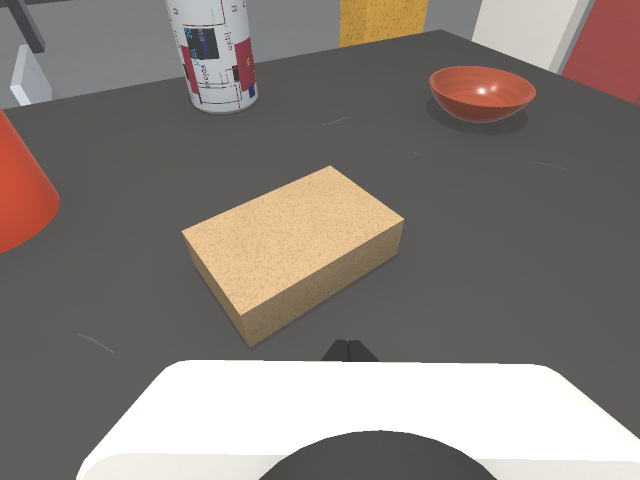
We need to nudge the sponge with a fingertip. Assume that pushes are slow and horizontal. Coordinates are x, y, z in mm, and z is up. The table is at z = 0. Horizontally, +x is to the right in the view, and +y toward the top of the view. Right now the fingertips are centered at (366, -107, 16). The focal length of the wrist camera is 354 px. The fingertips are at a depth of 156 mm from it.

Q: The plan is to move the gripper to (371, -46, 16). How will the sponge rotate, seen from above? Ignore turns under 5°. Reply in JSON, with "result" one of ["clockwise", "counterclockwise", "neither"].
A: {"result": "counterclockwise"}

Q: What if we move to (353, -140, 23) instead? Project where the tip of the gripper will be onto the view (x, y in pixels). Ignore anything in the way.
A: (315, 420)

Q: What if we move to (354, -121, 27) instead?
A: (318, 364)

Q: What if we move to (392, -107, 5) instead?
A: (402, 356)
